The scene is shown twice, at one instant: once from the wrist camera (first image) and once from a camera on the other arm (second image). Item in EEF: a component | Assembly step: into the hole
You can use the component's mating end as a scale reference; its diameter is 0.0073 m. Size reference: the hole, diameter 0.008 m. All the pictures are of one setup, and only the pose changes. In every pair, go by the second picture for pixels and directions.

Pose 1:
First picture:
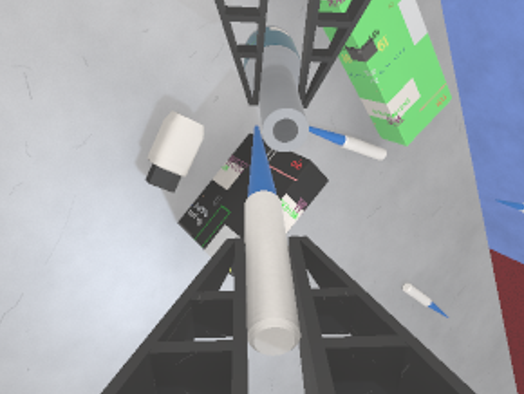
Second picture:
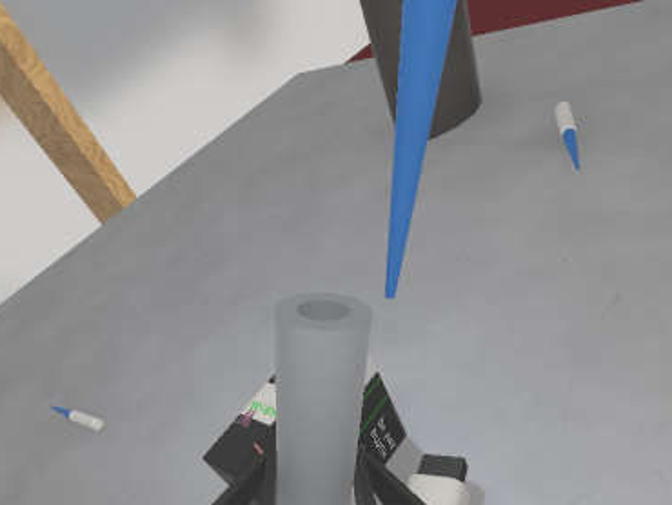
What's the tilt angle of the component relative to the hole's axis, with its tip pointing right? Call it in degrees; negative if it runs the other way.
0

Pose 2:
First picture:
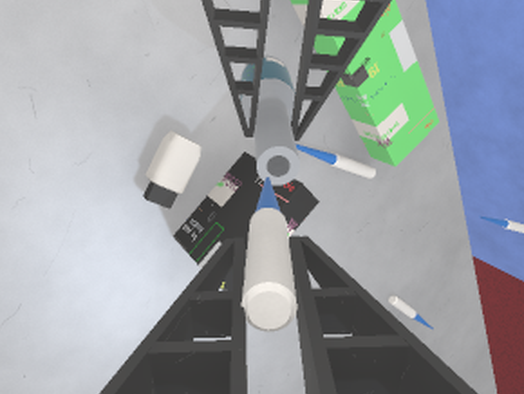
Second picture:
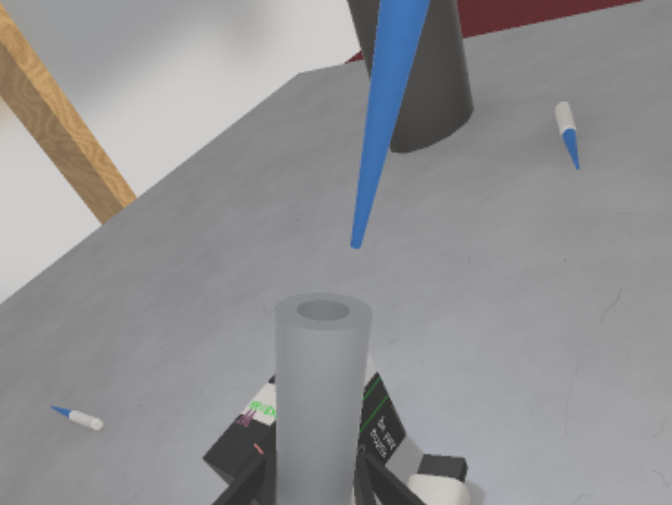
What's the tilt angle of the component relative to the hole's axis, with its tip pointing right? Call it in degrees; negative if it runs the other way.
-6

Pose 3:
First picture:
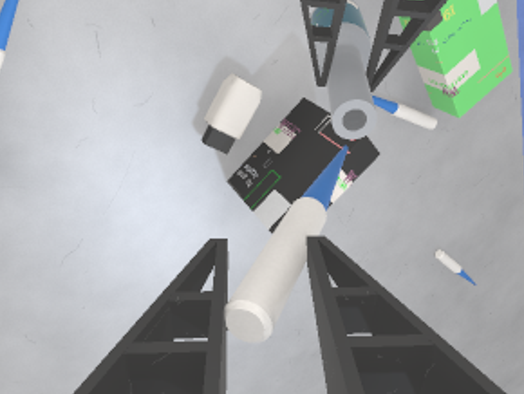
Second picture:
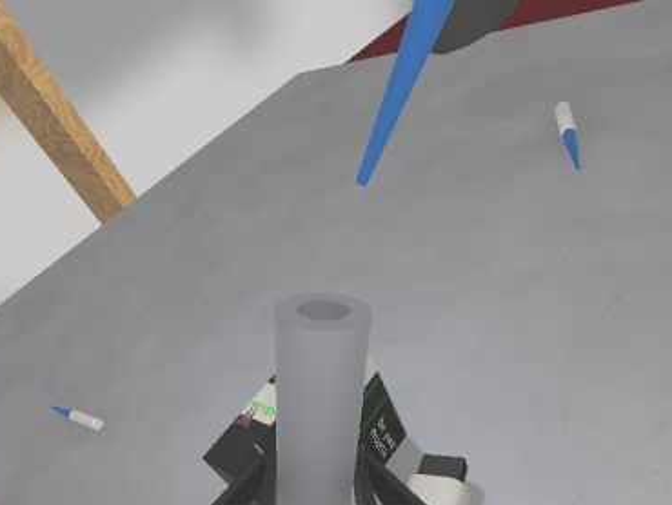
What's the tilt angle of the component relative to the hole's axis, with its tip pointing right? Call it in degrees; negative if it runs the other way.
-18

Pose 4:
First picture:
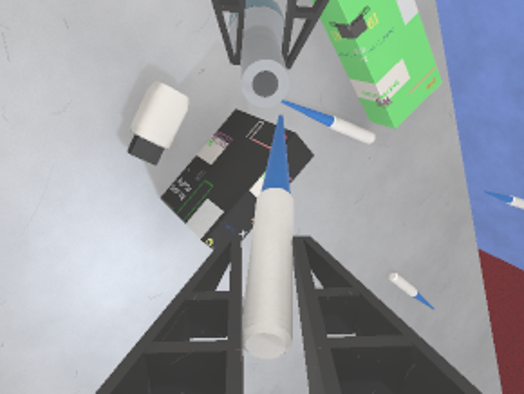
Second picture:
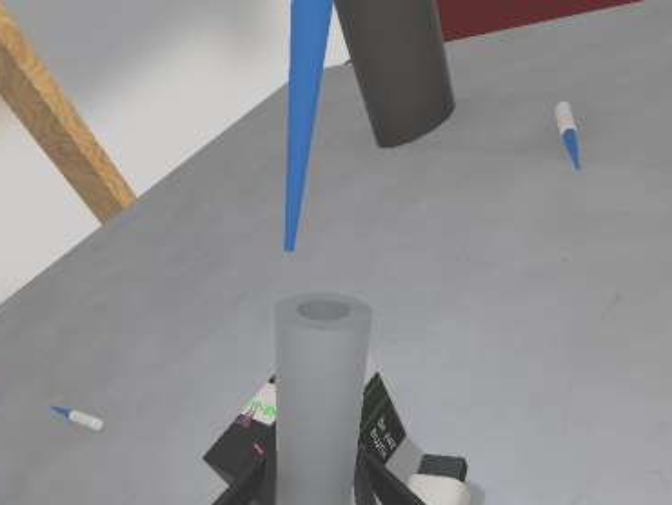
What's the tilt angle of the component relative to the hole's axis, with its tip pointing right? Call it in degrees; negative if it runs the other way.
-5
